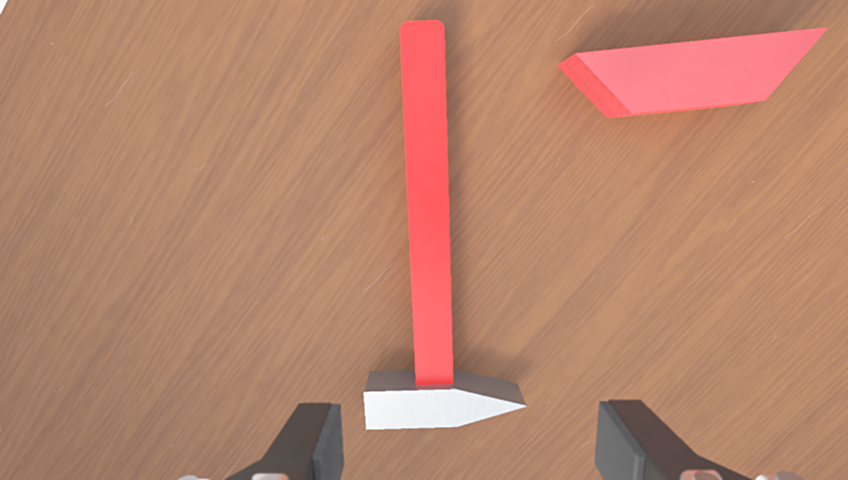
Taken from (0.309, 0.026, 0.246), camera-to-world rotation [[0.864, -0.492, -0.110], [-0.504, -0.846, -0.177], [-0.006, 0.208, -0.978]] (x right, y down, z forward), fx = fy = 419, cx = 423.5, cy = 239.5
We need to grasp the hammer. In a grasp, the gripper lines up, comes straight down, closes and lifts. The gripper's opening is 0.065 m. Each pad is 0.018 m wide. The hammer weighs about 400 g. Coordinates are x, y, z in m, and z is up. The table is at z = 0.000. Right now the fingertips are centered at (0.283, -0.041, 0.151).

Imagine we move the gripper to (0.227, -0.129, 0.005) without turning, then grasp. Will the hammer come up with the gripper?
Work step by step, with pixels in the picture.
Open fingertips: (386, 426) and (486, 425)
Their height above the table: 0.005 m
Way in: clear.
Between the pads: nothing. They close 0.004 m to the side of it.
Answer: No

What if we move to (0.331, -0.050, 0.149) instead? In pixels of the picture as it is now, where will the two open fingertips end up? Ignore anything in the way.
(520, 370) and (778, 368)

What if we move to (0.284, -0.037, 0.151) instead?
(339, 421) and (593, 418)
